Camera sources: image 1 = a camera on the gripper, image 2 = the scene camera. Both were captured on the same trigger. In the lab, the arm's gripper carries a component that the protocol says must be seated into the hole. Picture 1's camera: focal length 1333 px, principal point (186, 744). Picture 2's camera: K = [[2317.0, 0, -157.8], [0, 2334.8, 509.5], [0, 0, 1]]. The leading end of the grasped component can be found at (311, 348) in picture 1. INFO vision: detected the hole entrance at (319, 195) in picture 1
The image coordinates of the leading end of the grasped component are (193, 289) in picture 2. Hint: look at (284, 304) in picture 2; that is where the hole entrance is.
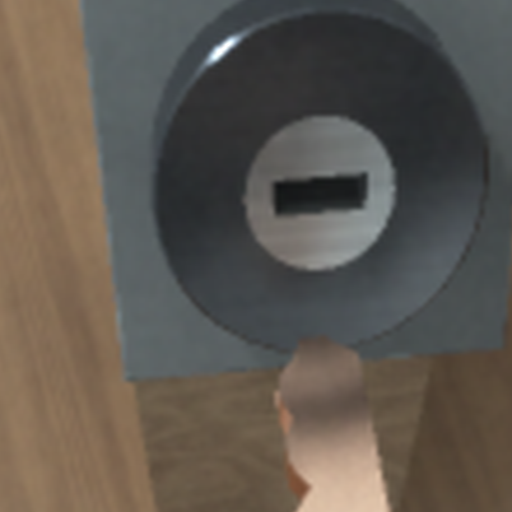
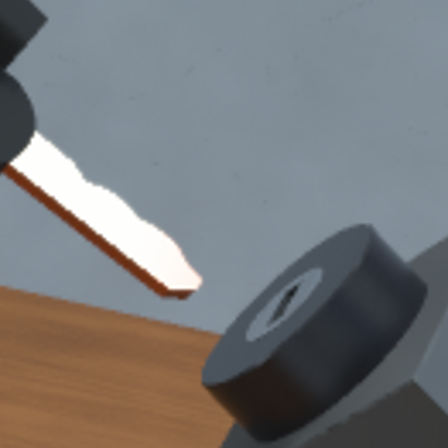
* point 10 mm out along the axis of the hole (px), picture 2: (234, 252)
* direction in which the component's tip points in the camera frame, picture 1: [-0.03, -0.78, 0.63]
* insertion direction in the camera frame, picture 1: [-0.02, -0.65, 0.76]
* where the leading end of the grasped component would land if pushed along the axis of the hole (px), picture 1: (303, 311)

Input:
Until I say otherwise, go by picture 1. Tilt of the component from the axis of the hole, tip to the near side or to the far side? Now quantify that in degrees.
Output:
10 deg to the near side
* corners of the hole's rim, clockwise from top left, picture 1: (272, 181), (366, 172), (366, 208), (273, 217)
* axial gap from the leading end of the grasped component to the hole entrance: 9 mm

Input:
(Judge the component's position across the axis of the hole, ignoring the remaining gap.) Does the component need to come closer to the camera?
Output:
Yes.

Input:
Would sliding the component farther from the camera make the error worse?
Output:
Yes
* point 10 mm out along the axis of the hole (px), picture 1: (330, 234)

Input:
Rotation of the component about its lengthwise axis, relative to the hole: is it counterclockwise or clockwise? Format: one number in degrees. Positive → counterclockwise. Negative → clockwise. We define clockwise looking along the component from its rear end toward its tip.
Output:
-4

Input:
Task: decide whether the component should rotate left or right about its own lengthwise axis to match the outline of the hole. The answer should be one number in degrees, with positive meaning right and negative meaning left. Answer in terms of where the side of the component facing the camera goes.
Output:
-4
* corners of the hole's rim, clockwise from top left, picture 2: (286, 292), (302, 281), (281, 317), (265, 327)
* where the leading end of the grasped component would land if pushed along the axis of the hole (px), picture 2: (234, 332)
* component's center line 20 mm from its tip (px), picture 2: (82, 201)
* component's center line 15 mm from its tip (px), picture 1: (327, 449)

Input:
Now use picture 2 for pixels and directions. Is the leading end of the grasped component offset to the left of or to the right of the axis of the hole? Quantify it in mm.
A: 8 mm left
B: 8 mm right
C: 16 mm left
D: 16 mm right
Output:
A

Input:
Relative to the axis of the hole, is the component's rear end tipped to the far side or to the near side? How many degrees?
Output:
7 deg to the far side

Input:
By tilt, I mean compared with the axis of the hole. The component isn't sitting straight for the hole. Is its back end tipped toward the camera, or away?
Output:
Away
